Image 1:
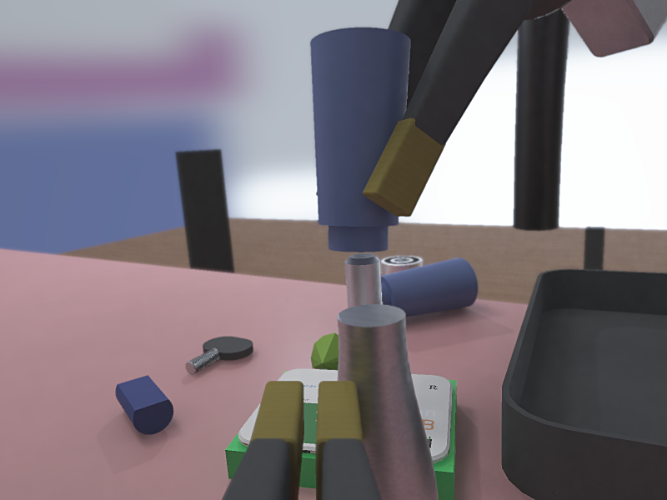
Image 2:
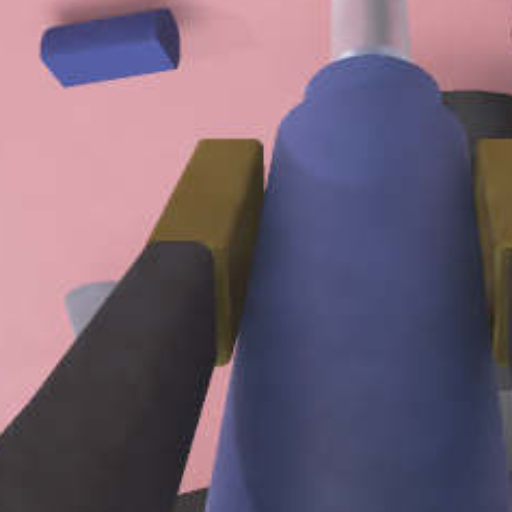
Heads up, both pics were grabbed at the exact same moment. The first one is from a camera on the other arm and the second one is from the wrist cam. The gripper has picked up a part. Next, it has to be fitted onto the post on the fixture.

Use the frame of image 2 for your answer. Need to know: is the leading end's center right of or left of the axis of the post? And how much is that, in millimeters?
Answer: left, 0.1 mm

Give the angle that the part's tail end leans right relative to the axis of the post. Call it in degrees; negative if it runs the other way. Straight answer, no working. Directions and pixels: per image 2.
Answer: -4

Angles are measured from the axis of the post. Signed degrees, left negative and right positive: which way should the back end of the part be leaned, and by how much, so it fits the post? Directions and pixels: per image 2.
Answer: +4°

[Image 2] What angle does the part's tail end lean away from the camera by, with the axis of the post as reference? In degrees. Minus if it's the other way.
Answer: -6

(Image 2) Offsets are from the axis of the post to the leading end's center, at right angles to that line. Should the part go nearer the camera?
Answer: Yes

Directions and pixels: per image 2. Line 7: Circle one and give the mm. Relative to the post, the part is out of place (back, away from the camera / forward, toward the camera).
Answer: Back, away from the camera, 1.6 mm

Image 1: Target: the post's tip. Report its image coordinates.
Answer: (362, 256)

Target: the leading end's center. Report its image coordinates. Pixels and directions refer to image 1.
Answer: (357, 249)

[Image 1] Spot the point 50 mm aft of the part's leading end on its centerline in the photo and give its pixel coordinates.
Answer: (359, 113)

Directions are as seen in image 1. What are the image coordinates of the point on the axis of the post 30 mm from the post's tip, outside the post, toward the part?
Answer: (357, 176)

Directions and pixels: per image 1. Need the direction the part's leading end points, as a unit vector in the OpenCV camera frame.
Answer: [0.00, 0.99, 0.11]

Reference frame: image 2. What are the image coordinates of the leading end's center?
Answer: (373, 99)

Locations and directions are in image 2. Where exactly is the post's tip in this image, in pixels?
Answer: (372, 79)

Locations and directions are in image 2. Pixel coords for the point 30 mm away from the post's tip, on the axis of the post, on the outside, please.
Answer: (381, 258)

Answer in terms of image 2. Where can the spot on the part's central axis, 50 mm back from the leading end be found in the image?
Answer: (362, 430)

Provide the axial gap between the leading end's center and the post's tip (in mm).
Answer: 2.8 mm

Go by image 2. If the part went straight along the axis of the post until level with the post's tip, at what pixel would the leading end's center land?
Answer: (372, 84)

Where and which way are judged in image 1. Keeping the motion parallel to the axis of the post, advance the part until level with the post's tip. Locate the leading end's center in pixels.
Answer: (358, 256)

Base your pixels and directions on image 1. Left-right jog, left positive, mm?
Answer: -1.4 mm

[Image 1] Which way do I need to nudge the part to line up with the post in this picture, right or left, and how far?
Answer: Right, 1.4 mm
